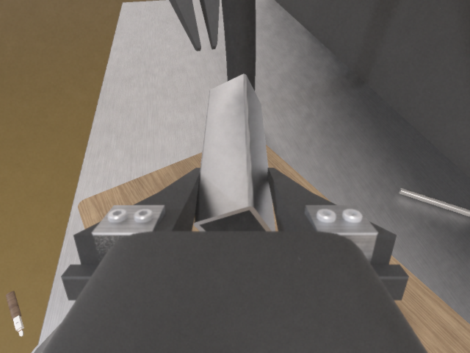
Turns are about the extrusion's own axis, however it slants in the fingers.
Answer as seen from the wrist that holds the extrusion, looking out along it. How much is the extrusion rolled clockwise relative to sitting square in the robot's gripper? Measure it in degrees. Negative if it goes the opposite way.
-27
